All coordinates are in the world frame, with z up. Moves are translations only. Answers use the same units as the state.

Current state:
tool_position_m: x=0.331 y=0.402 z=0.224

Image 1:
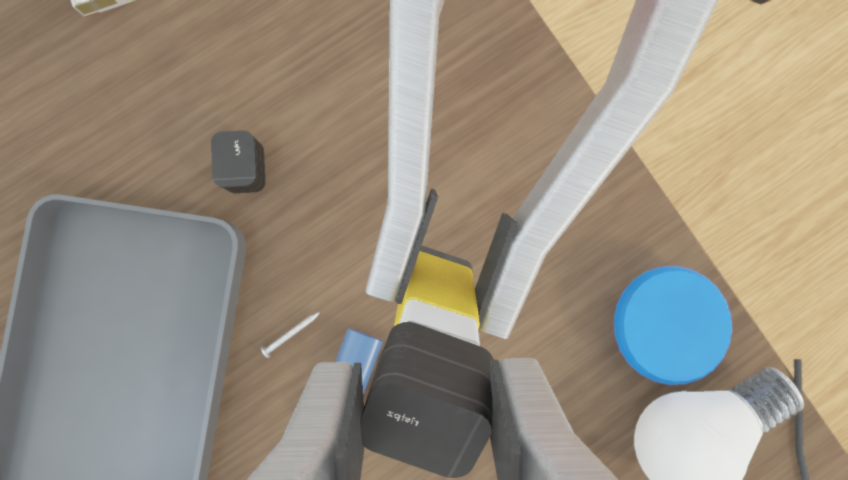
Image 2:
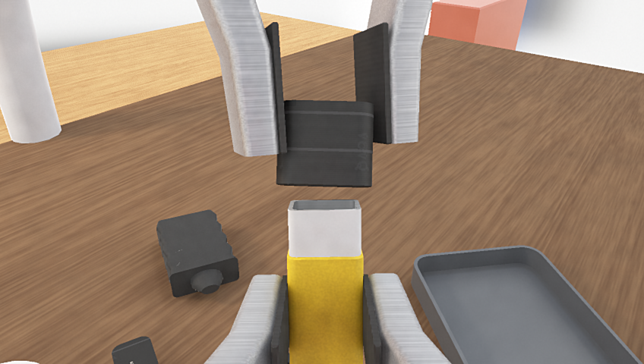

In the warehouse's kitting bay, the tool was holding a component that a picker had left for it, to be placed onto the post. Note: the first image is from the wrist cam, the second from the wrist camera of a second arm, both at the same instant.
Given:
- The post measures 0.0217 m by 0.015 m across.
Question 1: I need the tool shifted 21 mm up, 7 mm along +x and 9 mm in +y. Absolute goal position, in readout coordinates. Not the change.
x=0.338 y=0.411 z=0.245
